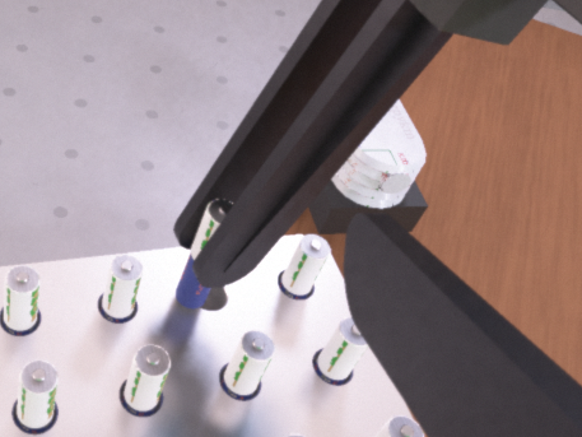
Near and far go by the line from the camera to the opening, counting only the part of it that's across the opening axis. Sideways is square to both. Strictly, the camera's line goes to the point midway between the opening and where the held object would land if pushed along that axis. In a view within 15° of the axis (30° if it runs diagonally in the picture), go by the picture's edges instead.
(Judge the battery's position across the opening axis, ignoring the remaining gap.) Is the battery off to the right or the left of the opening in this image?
The left

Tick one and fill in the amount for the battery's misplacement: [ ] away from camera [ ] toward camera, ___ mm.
Toward camera, 4.8 mm

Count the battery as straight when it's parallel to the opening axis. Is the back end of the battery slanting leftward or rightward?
It slants rightward.
